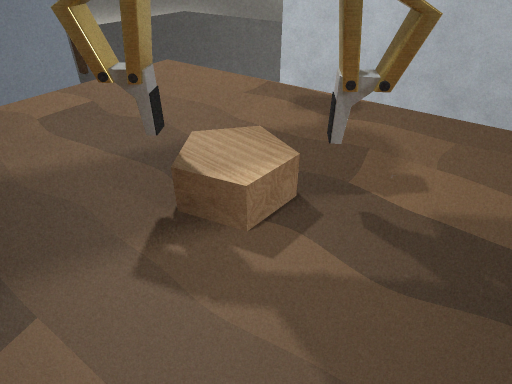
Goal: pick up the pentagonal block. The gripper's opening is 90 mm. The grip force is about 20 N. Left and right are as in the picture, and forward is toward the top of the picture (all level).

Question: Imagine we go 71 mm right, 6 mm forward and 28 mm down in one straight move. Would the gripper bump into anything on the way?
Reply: Yes.
